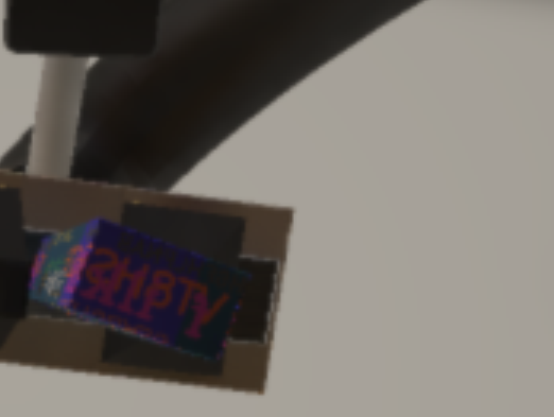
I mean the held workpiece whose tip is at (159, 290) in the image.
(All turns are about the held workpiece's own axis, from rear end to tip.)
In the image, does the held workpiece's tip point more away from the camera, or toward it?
toward
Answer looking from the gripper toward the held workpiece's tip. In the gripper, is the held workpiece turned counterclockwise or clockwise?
counterclockwise
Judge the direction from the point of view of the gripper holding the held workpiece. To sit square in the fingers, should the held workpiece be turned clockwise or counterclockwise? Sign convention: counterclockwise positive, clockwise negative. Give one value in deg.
-13
